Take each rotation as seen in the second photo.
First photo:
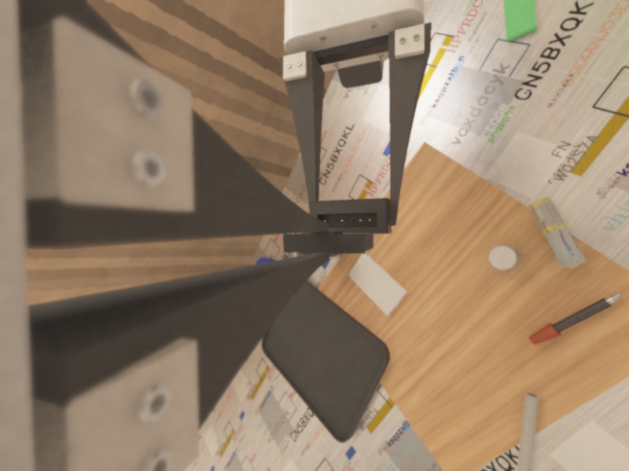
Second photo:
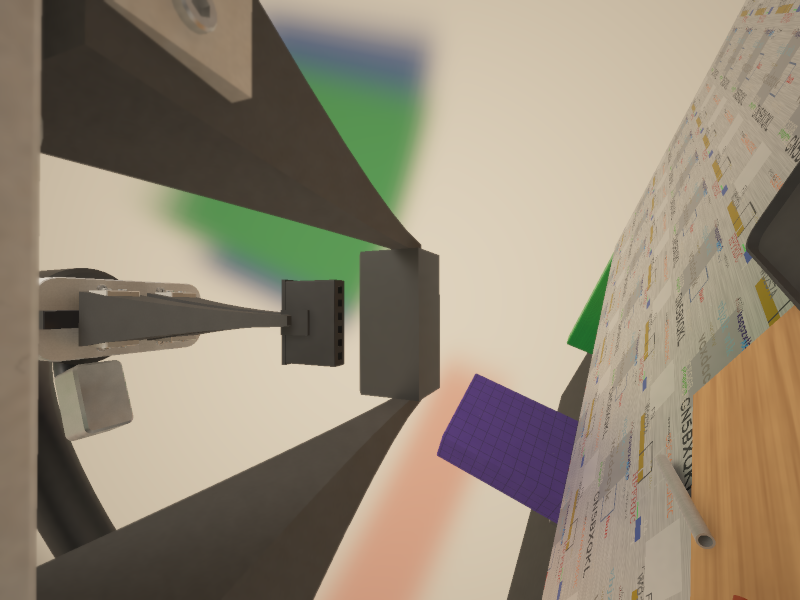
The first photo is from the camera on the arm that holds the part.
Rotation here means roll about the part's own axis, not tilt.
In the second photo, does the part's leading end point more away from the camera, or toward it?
Toward

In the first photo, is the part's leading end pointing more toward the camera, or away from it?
Away
